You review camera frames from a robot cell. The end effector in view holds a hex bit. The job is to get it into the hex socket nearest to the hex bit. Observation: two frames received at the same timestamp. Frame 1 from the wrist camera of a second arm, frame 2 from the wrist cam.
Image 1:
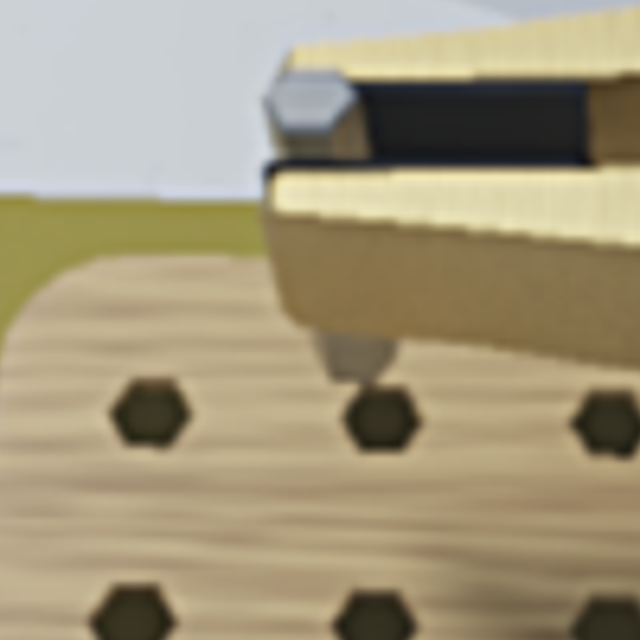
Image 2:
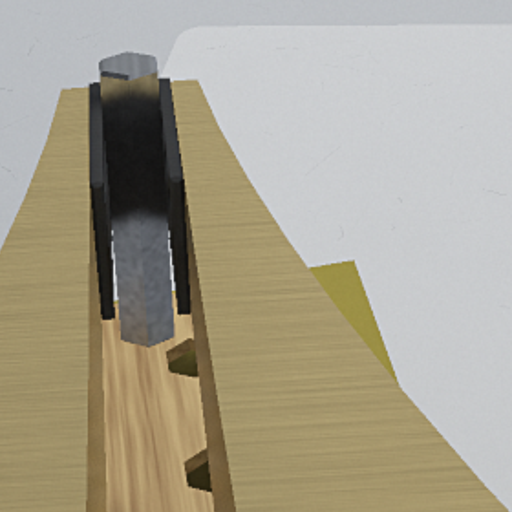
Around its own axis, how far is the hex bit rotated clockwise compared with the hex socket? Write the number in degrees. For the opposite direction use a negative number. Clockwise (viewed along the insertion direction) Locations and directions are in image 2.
3
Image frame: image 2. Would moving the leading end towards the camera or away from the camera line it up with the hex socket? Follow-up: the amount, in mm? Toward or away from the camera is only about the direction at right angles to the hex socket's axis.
2.2 mm towards
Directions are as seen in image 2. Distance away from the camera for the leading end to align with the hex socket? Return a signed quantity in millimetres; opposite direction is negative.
-2.2
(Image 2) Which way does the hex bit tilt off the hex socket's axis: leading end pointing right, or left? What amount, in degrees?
5 degrees left
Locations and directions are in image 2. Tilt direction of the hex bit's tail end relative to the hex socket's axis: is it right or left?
Right
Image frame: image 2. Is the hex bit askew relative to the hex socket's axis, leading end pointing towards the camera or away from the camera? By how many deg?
6 degrees towards
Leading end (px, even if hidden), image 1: (358, 354)
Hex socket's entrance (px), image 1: (382, 418)
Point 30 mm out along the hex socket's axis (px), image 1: (385, 266)
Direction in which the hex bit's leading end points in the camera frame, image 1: [0.04, 0.66, 0.75]
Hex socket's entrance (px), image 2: (213, 469)
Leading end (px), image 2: (147, 332)
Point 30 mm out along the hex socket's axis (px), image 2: (183, 296)
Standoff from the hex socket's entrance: 23.4 mm
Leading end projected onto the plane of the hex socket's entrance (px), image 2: (172, 464)
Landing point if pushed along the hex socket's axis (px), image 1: (357, 468)
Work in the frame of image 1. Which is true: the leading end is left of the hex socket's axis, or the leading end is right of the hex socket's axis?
Left
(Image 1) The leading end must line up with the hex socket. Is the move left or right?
Right
